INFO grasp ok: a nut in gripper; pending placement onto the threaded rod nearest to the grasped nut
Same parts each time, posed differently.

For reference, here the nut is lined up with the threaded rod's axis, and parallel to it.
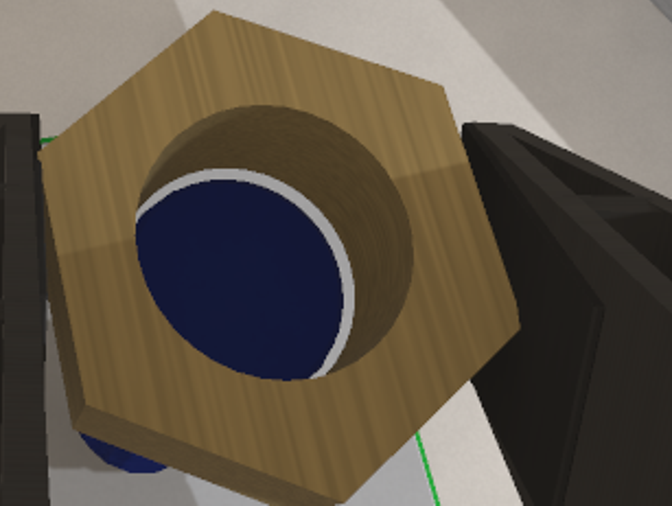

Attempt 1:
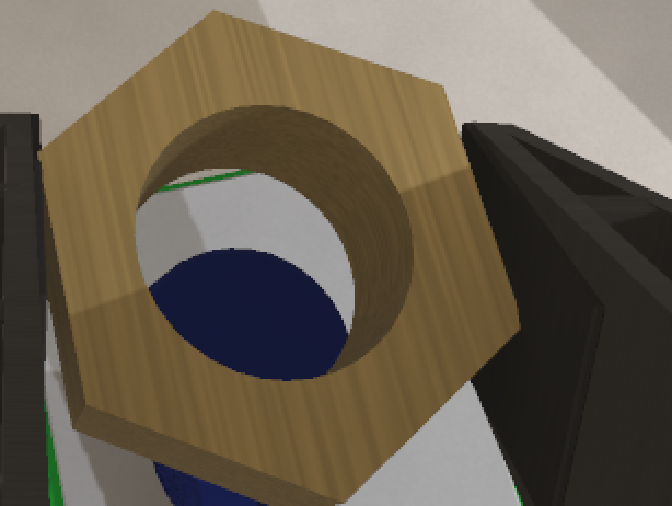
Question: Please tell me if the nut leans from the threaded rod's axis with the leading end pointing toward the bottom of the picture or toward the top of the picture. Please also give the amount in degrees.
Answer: 2° up
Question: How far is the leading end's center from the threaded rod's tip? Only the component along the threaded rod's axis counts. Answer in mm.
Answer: Unclear from nearly end-on: roughly 0 to 10 mm. A side view would help.

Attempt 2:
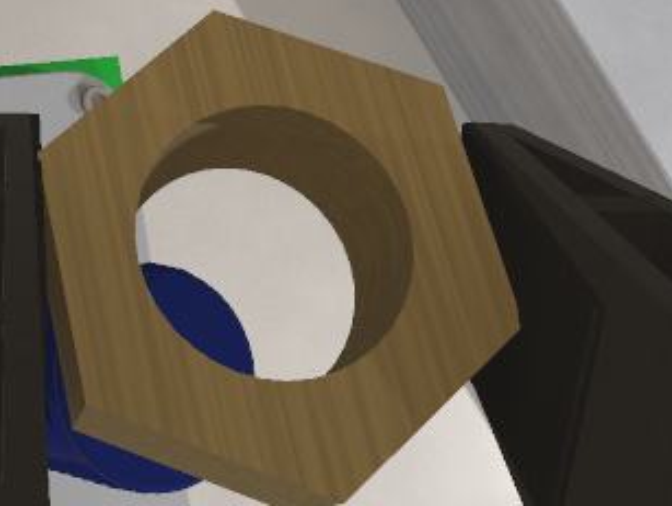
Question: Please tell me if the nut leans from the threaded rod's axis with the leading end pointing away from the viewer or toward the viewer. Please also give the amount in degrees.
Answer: 18° away
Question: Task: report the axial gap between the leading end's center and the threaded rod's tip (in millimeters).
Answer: 6.3
